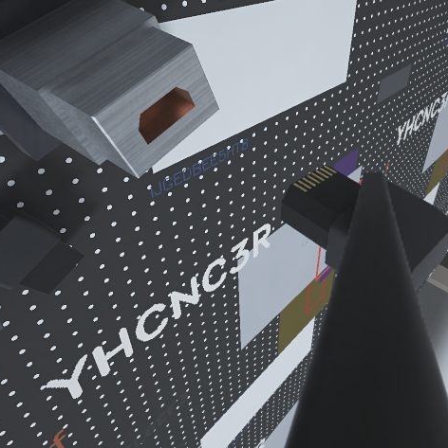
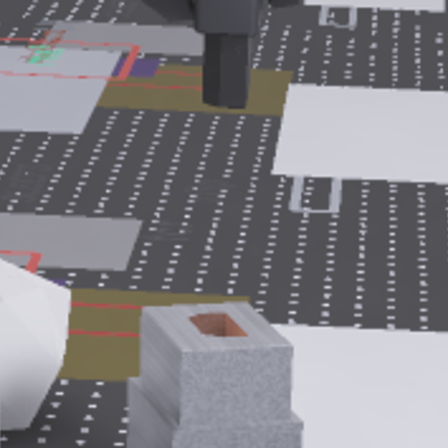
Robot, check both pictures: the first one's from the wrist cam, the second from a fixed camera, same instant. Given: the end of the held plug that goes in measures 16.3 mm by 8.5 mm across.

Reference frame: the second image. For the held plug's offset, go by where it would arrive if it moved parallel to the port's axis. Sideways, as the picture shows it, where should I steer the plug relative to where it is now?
Further left
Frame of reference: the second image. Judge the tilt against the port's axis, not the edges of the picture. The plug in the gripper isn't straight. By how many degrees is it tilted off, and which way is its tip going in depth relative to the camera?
4.1°, tip away from the camera
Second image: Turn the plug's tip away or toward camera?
toward
